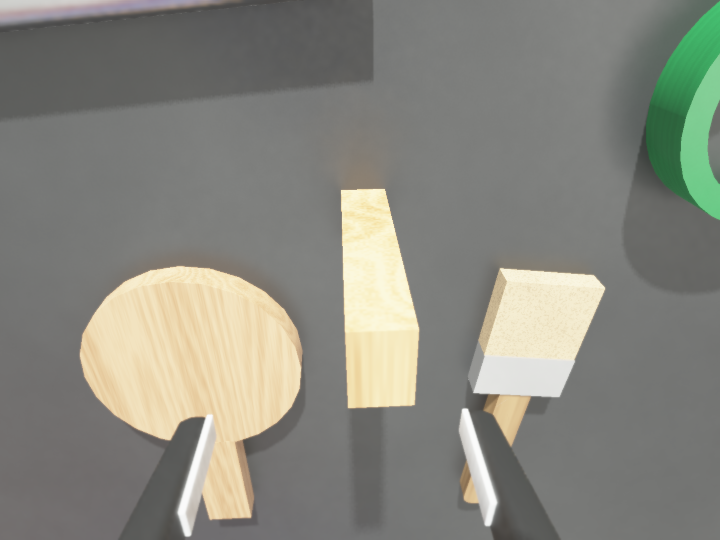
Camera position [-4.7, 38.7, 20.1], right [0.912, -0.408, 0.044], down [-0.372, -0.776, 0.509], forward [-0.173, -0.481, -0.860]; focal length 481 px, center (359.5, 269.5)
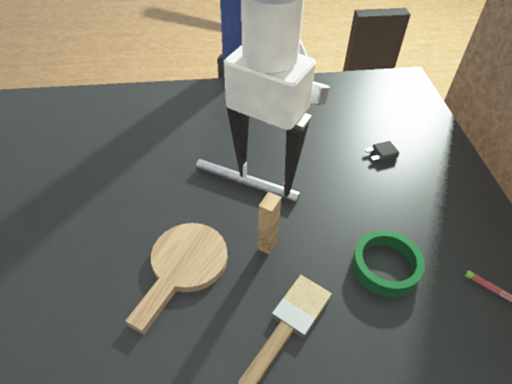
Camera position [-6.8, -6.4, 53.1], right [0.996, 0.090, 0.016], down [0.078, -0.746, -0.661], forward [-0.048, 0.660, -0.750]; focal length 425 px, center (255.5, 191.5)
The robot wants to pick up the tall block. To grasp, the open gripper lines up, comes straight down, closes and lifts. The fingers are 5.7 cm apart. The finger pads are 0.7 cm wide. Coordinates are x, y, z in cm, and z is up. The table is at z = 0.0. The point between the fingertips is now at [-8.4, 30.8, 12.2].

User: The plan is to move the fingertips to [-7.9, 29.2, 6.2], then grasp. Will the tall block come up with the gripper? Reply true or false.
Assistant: true

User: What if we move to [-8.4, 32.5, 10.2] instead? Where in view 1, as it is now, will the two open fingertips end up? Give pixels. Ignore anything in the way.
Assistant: [195, 318] and [422, 315]

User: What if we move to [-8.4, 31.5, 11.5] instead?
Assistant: [206, 382] and [445, 378]

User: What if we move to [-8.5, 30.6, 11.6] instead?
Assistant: [222, 411] and [452, 406]
